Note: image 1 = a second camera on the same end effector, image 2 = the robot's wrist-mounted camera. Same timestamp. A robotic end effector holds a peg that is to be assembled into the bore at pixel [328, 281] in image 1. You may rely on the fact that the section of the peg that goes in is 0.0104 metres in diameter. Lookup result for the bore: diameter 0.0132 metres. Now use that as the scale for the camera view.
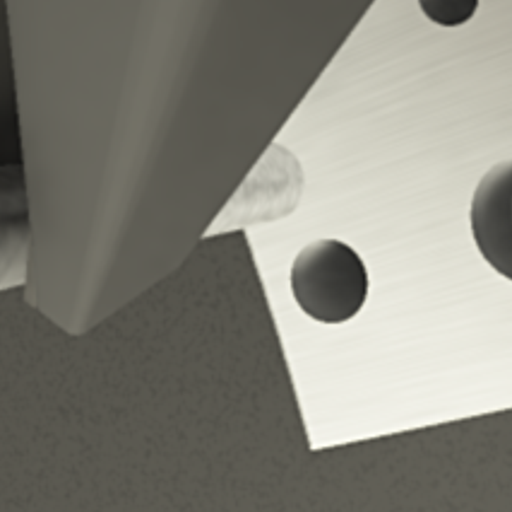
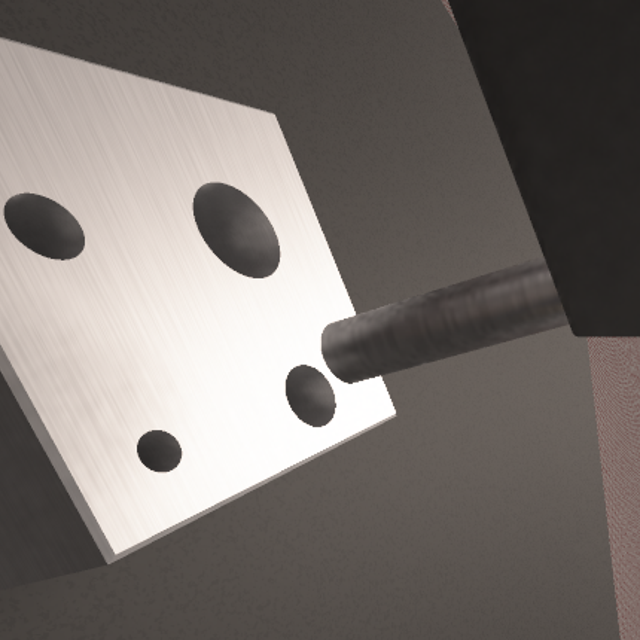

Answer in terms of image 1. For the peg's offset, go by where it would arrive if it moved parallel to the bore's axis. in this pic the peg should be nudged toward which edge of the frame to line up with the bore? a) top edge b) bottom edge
b
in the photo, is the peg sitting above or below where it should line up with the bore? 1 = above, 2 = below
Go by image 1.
1
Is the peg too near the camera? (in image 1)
Yes
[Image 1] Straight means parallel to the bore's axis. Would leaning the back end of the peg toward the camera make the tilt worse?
No
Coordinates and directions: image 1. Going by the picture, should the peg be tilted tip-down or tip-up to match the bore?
tip-down
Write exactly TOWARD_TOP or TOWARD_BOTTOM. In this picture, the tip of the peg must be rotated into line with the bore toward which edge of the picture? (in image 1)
TOWARD_BOTTOM
